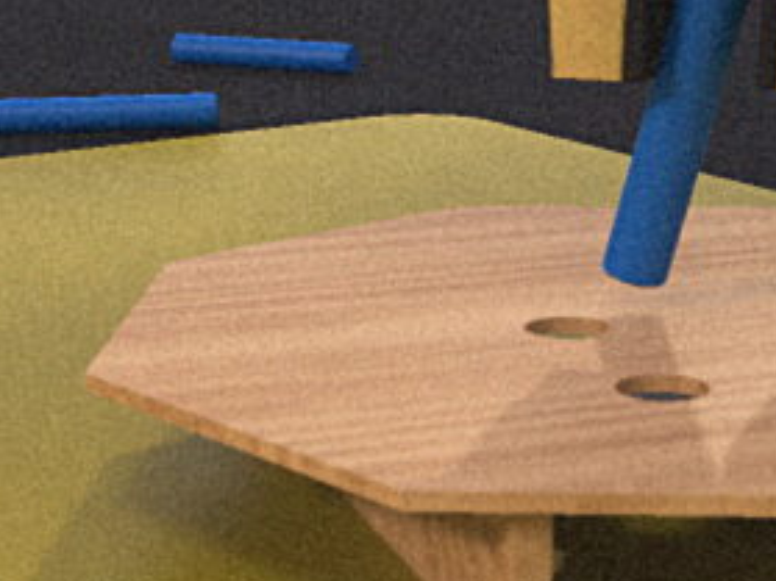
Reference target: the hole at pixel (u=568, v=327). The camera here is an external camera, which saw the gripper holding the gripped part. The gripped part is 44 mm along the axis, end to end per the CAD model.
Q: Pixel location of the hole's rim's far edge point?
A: (569, 316)
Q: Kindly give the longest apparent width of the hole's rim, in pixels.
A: 88 px
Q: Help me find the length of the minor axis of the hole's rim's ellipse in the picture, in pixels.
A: 23 px
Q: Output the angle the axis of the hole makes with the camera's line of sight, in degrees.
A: 75 deg
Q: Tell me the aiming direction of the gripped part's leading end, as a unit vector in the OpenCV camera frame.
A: [-0.23, 0.89, 0.40]
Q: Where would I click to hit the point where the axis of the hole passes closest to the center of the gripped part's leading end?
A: (568, 293)
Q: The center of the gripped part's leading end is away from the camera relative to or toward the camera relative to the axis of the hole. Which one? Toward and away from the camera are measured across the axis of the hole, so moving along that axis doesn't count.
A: away
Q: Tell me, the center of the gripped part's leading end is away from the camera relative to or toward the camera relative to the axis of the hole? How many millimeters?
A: away, 7.2 mm
